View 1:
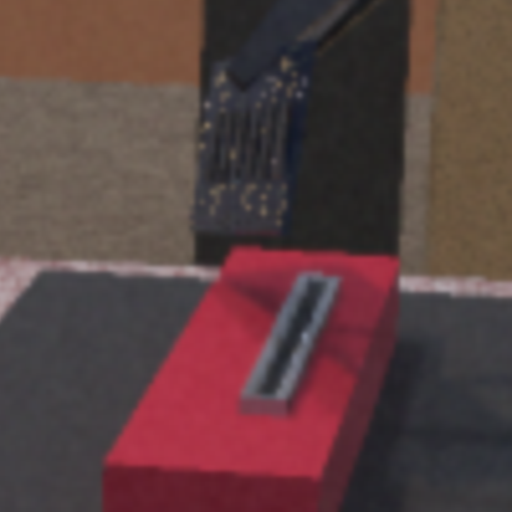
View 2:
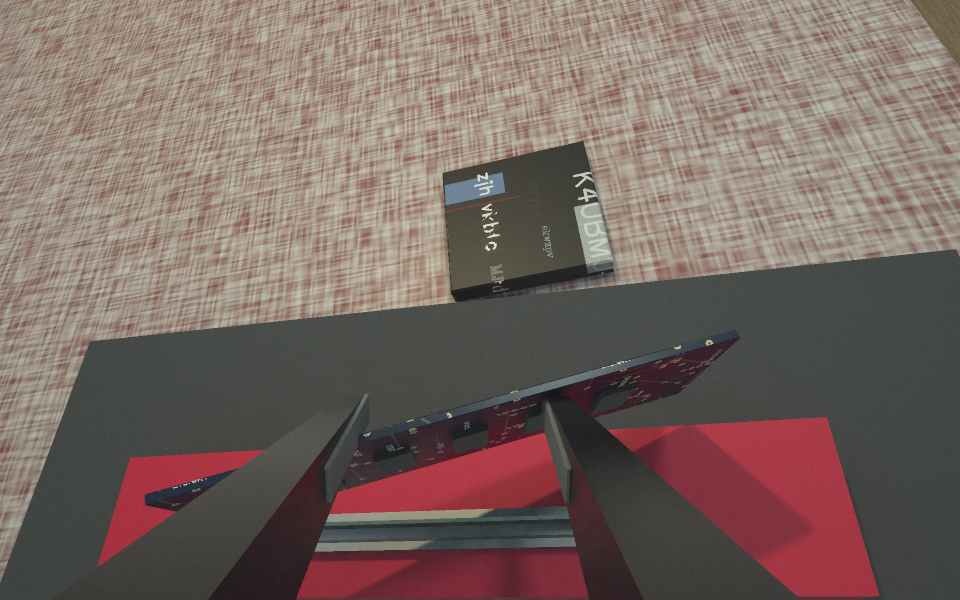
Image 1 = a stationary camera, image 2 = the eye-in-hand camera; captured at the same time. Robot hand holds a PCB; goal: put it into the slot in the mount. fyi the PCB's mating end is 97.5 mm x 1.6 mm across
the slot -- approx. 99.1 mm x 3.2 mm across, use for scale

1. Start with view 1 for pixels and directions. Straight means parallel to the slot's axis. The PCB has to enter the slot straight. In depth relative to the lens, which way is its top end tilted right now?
Away from the lens

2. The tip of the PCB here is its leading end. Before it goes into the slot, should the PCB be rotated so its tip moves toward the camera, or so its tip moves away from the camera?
It should be rotated so its tip moves away from the camera.

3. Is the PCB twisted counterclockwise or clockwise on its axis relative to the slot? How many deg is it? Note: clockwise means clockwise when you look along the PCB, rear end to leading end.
16° counterclockwise

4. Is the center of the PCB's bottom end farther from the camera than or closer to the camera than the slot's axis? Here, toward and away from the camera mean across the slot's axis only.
farther

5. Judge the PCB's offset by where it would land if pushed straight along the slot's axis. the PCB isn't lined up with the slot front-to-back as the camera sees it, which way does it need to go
forward, toward the camera

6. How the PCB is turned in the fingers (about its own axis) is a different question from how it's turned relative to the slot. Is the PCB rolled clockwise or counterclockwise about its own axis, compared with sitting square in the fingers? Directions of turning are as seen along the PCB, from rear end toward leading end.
counterclockwise

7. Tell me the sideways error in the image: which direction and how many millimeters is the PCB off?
Left, 11.8 mm

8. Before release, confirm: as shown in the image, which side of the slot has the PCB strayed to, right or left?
Left

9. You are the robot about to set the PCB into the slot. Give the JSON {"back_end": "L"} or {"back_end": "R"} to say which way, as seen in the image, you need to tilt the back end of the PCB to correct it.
{"back_end": "L"}
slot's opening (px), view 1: (293, 331)
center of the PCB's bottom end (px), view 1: (234, 233)
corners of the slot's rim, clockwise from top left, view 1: (310, 278), (326, 279), (274, 393), (255, 392)
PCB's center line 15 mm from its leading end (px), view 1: (246, 154)
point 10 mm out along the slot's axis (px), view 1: (296, 279)
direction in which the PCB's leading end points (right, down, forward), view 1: [-0.14, 0.99, 0.03]
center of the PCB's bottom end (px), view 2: (463, 451)
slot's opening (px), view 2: (432, 529)
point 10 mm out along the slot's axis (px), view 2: (418, 522)
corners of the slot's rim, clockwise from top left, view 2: (242, 527), (652, 515), (654, 531), (239, 541)
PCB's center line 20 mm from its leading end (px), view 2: (461, 431)
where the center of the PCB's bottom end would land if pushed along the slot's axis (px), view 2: (480, 469)
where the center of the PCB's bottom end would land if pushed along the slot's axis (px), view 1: (231, 314)

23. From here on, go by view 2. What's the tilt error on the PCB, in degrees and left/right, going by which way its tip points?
13° left

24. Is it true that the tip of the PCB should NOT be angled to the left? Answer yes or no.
yes

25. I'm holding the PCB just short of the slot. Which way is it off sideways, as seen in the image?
Right.

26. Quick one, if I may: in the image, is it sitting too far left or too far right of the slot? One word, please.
right
